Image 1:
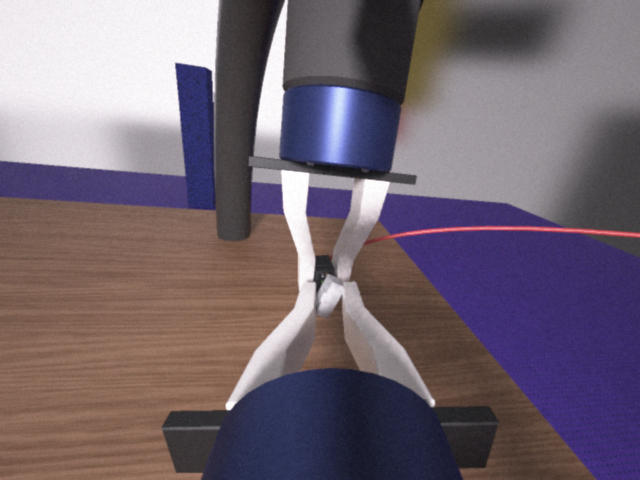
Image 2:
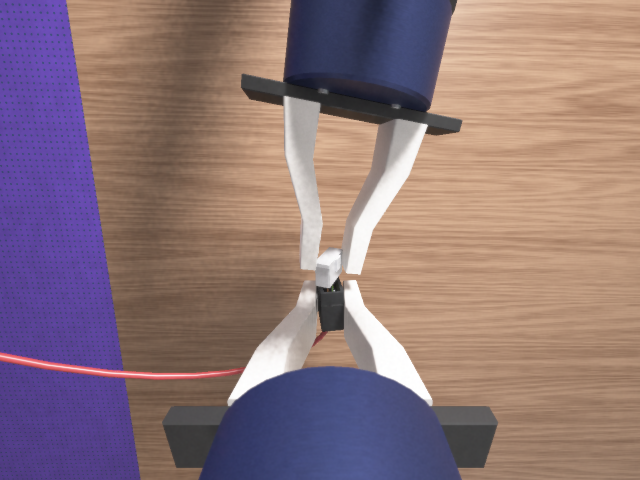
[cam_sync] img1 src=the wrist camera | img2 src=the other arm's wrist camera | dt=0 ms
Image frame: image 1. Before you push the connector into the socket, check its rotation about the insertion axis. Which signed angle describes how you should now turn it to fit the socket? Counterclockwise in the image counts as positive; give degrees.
+30°

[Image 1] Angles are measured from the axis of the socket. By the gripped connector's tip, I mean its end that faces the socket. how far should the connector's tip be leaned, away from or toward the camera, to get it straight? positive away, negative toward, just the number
-4°

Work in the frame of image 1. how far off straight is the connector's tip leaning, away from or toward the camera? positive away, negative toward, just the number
+4°

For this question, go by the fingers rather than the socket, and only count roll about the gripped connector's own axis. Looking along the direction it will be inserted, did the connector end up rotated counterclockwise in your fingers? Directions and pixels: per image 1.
No

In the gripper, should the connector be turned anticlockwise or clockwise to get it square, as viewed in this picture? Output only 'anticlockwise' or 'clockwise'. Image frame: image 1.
anticlockwise
